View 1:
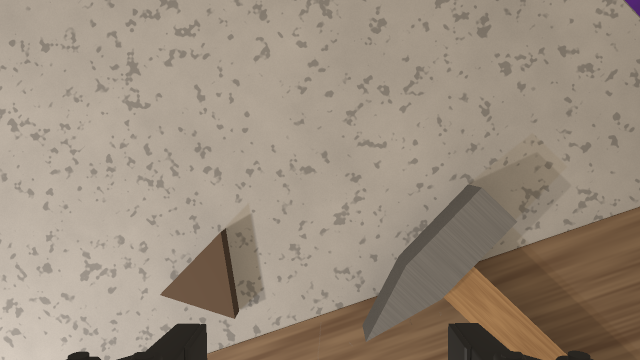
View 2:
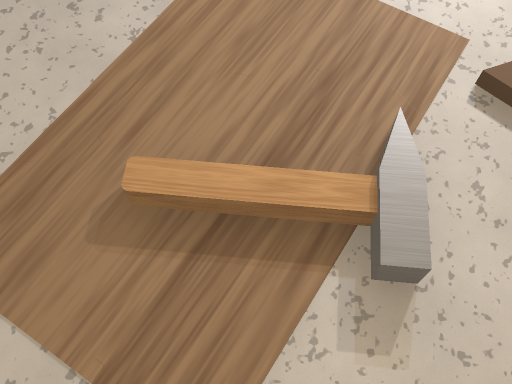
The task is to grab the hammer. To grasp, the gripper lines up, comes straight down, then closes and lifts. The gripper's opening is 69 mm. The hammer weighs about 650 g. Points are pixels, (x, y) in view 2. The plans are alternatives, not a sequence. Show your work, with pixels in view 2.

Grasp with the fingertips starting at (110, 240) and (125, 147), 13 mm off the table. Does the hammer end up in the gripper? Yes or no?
Way in: clear.
The fingers overlap it by 9 mm from their tips.
They only catch its edge, so the first finger pushes it aside.
Answer: No

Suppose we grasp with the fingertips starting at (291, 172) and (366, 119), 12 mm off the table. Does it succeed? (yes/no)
Way in: a finger hits the hammer at (297, 174).
Answer: no
